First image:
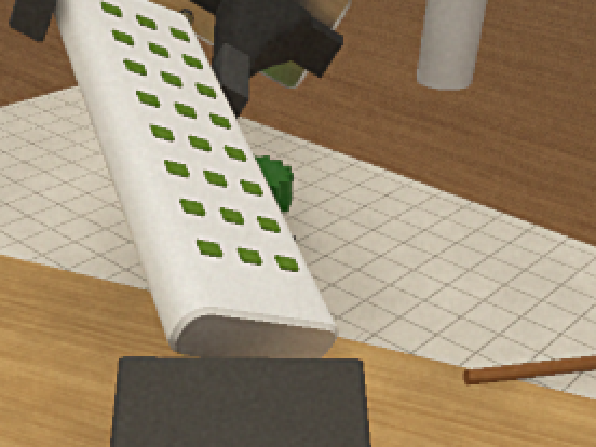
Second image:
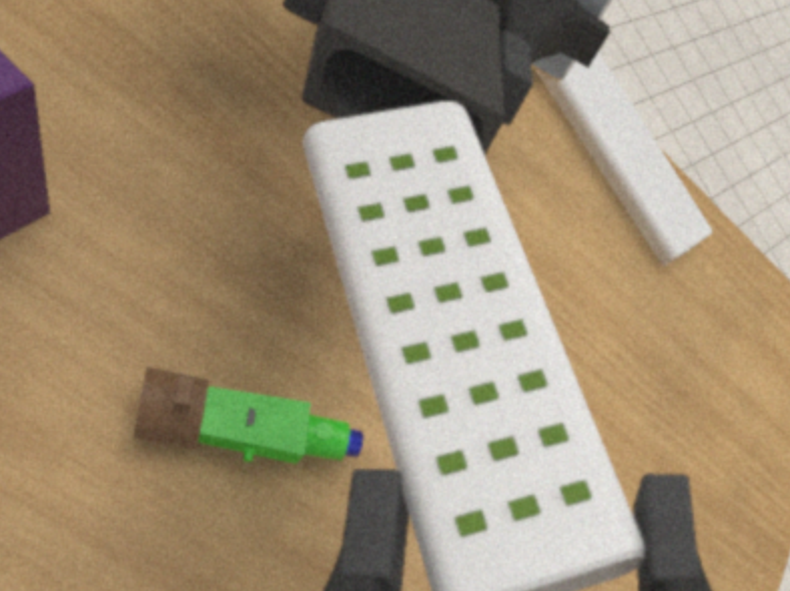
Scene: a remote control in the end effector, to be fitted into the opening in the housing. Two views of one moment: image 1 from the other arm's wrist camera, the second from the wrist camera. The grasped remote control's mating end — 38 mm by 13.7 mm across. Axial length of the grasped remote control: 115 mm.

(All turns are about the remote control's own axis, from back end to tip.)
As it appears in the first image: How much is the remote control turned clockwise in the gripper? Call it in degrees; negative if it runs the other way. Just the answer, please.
-2

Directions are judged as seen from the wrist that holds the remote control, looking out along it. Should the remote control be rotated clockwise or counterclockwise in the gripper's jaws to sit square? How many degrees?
2° counterclockwise
